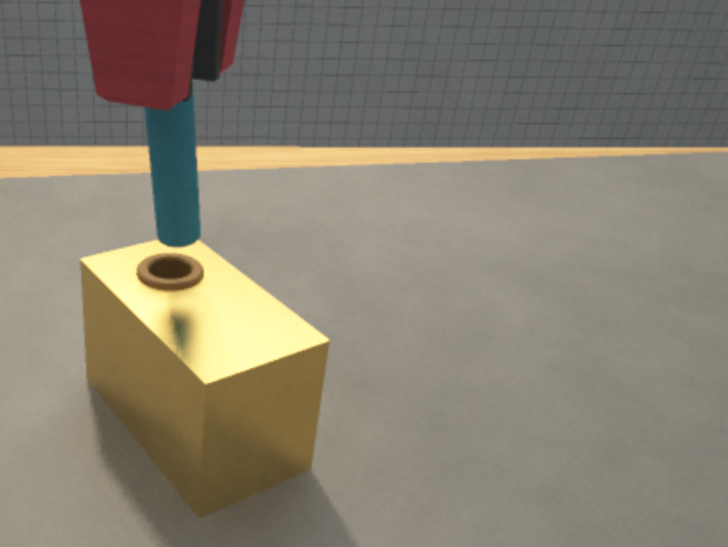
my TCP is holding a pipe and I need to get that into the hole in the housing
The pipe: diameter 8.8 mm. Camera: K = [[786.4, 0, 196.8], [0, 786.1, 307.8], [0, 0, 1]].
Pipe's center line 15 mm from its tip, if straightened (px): (180, 164)

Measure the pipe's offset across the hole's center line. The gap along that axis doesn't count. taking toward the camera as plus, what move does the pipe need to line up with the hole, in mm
-1.6 mm

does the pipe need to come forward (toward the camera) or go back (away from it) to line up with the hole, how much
back, 1.6 mm

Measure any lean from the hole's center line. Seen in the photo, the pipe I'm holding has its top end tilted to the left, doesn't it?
Yes

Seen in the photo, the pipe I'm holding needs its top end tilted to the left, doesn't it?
No
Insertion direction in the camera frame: [-0.03, 0.85, 0.53]
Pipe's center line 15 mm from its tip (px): (174, 169)
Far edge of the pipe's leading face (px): (178, 222)
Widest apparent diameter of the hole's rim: 43 px
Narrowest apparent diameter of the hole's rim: 21 px
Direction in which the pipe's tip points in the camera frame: [0.05, 0.75, 0.65]
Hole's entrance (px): (170, 267)
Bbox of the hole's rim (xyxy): [148, 257, 191, 278]

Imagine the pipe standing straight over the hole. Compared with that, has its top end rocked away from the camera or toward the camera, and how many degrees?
Toward the camera, 9 degrees.
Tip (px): (179, 234)
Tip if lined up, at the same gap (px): (170, 230)
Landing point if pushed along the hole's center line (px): (178, 271)
